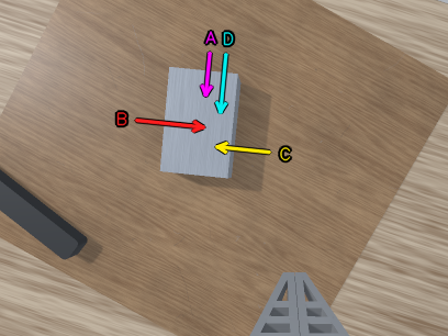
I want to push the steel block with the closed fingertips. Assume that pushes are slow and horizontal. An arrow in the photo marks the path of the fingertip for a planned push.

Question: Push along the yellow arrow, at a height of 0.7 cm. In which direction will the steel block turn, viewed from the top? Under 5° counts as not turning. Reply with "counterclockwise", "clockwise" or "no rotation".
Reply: clockwise

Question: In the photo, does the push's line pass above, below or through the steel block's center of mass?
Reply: Below it

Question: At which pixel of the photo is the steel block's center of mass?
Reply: (202, 125)

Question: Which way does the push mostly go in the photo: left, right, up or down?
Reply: left

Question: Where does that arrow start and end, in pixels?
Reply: From (269, 152) to (217, 146)
